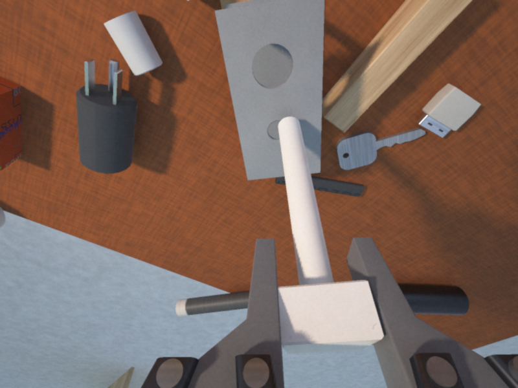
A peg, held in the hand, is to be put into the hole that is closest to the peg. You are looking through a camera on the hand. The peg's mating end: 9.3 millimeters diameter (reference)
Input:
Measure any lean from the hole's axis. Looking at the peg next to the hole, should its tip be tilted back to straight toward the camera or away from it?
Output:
Its tip should be tilted back away from the camera.
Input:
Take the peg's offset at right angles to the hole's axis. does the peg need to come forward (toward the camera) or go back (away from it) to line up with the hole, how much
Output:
back, 3.7 mm
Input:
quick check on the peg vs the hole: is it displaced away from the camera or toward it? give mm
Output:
toward the camera, 3.7 mm
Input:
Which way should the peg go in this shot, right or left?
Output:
It should go left.
